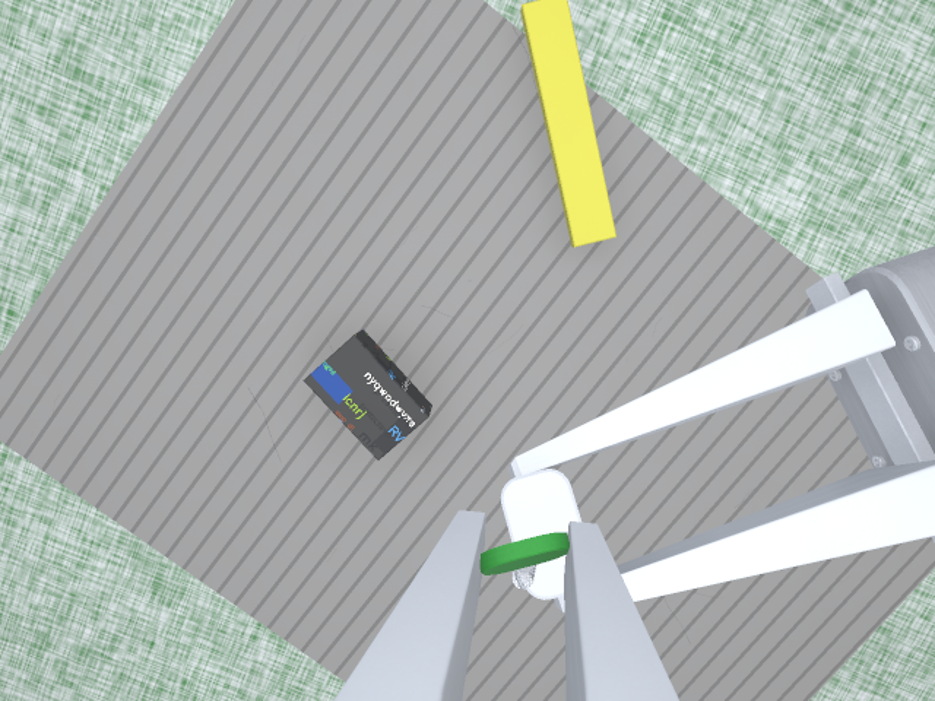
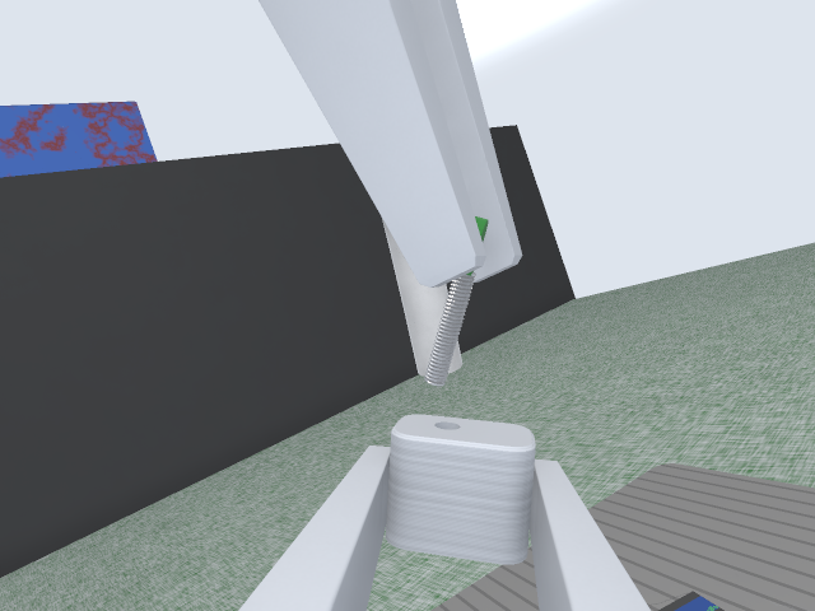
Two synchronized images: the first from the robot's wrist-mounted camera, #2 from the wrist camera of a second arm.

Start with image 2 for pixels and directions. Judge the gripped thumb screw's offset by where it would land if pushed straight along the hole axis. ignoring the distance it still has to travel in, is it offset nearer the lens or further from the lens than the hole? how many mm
further from the lens, 8.5 mm

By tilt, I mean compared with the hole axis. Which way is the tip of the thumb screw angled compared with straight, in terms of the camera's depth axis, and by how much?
Away from the camera, 9.1°

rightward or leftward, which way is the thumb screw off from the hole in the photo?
leftward

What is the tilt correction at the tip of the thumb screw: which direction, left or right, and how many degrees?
Right, 11.7°

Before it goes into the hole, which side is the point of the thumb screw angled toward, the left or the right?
It's angled toward the left.
